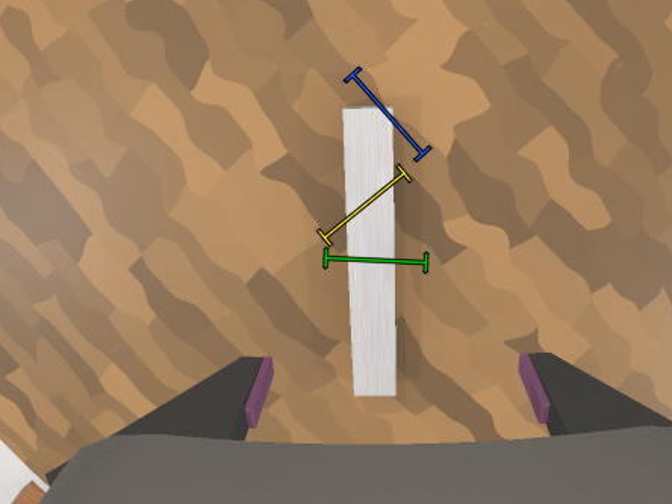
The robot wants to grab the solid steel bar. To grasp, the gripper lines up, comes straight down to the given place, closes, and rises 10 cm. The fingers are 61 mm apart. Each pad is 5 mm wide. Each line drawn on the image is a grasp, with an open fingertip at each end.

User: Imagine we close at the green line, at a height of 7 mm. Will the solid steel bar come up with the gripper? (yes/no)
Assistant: yes
